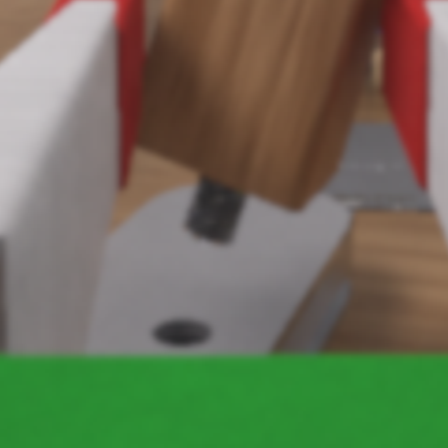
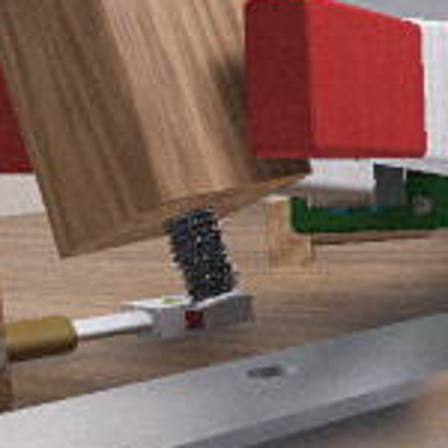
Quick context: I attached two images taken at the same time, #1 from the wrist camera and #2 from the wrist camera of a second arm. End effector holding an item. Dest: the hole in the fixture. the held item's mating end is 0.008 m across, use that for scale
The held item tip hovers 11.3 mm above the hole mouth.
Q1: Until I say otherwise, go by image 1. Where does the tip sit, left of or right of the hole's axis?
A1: right
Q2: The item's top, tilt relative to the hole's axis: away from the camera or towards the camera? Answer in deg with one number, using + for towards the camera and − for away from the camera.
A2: 2
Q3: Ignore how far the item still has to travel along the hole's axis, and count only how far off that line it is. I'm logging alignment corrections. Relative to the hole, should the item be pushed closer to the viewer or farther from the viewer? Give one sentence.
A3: It should be pushed closer to the viewer.
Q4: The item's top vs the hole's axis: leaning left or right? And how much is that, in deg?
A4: 17 deg right
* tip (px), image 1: (207,235)
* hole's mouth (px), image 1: (182,332)
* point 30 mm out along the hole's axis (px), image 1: (182,122)
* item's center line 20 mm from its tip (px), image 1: (248,106)
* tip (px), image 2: (217,301)
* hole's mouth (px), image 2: (272,371)
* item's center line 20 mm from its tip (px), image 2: (170,165)
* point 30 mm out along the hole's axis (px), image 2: (253,163)
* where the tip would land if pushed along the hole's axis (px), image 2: (225,381)
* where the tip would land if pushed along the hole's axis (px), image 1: (207,311)
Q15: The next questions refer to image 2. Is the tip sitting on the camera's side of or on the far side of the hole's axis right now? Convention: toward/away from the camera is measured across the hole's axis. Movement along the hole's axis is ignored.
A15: camera's side
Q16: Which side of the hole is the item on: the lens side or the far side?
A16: the lens side
